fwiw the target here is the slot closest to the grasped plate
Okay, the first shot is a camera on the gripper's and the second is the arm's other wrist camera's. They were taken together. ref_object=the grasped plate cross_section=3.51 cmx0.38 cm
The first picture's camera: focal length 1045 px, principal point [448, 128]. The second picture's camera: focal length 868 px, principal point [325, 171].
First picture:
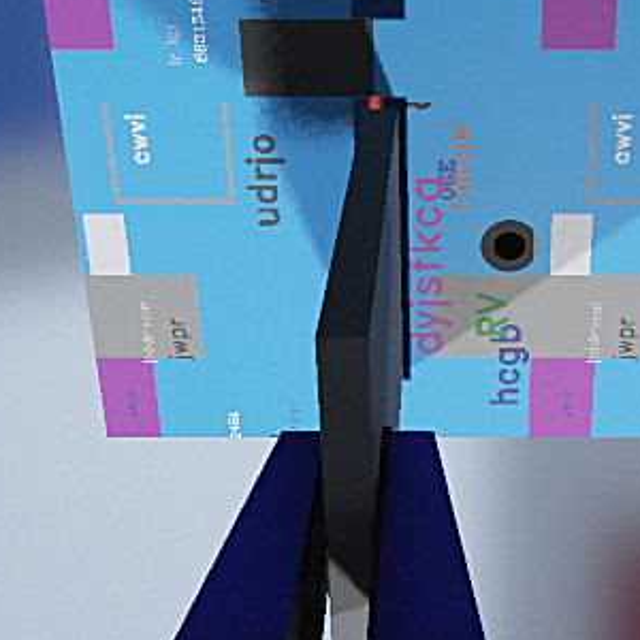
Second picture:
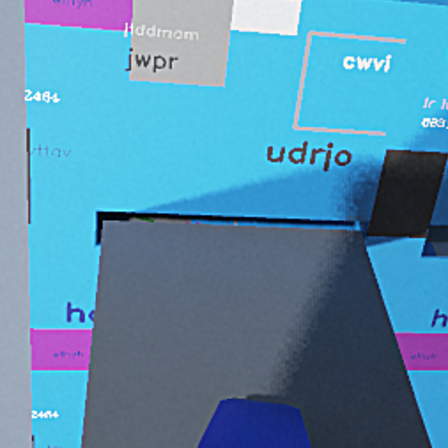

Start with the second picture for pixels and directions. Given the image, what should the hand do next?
It's lined up and straight, so guide it straight in.
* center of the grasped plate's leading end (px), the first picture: [384, 248]
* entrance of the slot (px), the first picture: [383, 246]
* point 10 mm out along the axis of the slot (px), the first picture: [378, 289]
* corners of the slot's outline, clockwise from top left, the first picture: [353, 97], [405, 97], [410, 379], [363, 379]
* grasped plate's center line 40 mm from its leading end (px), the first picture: [356, 481]
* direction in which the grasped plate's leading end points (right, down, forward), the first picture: [0.00, -0.37, 0.93]
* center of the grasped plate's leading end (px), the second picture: [234, 235]
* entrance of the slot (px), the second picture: [235, 234]
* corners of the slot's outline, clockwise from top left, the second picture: [97, 211], [369, 222], [362, 255], [96, 246]
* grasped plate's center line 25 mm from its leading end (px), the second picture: [249, 365]
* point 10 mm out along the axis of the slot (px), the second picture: [241, 280]
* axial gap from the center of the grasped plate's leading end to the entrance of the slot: 0.2 mm
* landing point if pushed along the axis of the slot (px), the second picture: [234, 235]
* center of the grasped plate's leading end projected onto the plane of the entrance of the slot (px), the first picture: [384, 247]

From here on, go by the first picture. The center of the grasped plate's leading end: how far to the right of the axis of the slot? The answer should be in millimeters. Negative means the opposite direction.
+0.1
